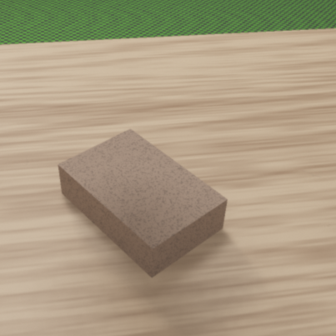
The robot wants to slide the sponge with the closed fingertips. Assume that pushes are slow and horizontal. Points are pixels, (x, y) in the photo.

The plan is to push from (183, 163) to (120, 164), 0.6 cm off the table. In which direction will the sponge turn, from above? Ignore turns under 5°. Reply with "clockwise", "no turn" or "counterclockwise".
counterclockwise
